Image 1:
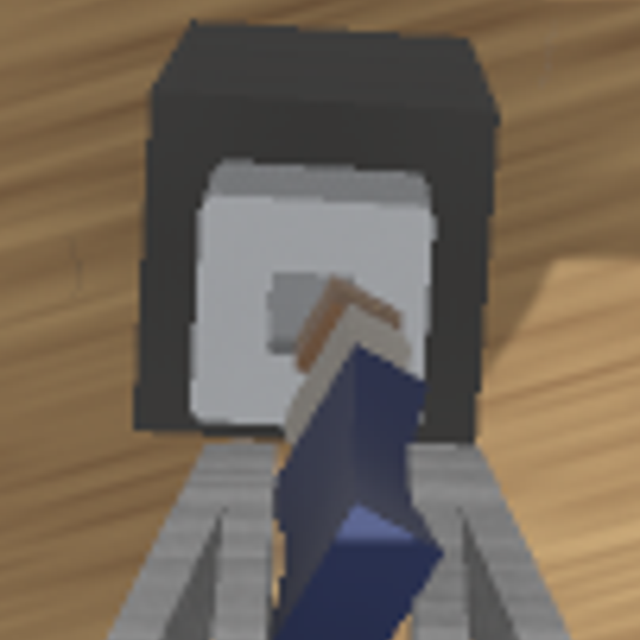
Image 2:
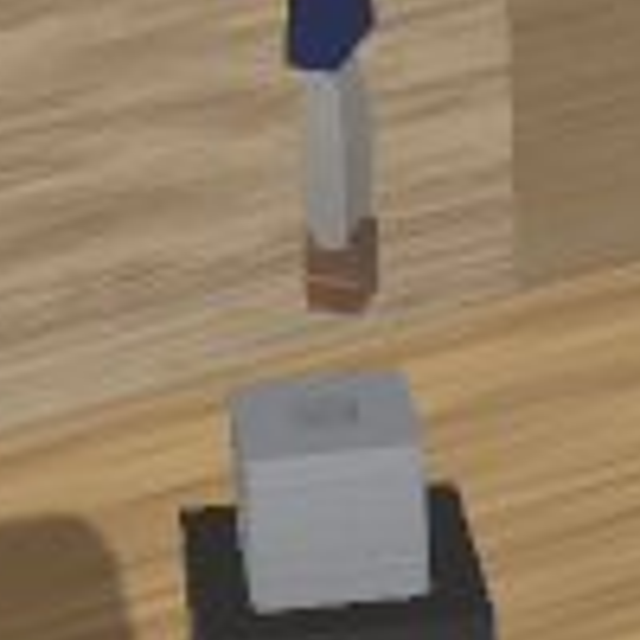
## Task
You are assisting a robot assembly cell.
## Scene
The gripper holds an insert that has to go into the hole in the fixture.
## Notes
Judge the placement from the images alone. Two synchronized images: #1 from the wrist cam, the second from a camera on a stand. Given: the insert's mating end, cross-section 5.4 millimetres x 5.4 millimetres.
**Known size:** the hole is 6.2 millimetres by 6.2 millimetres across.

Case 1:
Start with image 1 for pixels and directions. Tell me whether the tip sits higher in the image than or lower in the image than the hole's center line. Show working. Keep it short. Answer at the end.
Tip at [348, 322], hole at [311, 314]
Gap along the axis ≈ 10.6 mm
Pushed straight in, it lands at [348, 292]
Its miss has a component of 22.0 px toward the top of the picture
Scale that way ≈ 13.29 px/mm
Offset = 22.0 / 13.29 = 1.7 mm
Answer: Higher

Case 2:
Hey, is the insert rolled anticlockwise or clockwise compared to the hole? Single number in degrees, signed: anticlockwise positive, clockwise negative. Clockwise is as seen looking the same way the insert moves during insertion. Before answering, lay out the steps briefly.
Across its tip, its midline runs from [318, 306] to [378, 339]
Matched to the hole, that would run from [313, 320] to [382, 324]
So it's rolled about 26° clockwise
Answer: -26

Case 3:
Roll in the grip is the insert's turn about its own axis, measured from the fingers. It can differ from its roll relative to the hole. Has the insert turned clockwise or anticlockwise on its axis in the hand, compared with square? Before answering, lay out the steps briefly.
Across its tip, its midline runs from [318, 306] to [378, 339]
Square in the fingers, that would run from [313, 322] to [382, 323]
So it's rolled about 29° clockwise
Answer: Clockwise

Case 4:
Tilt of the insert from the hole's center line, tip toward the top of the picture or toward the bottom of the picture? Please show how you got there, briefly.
Tip at [348, 322]
50 mm back along its center line: [346, 579]
If it were straight, that would be at [346, 524]
The difference has a component of 55.4 px toward the bottom of the picture
At about 18.67 px/mm, that's 55.4 / 18.67 = 3.0 mm
Its back end leans asin(3.0 / 50) = 3° that way, so its tip points toward the top of the picture
Answer: Up
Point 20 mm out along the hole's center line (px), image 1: [306, 376]
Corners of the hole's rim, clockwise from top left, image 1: [272, 271], [355, 276], [350, 358], [267, 352]
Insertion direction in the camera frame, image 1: [0.01, -0.15, 0.99]
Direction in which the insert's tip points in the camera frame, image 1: [0.01, -0.21, 0.98]
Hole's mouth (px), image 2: [323, 412]
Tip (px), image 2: [343, 300]
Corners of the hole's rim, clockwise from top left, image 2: [288, 401], [352, 394], [359, 423], [294, 429]
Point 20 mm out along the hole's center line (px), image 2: [311, 219]
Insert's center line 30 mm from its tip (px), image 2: [328, 7]
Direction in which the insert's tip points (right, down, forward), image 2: [0.06, 0.84, 0.54]
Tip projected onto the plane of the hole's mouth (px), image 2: [349, 400]
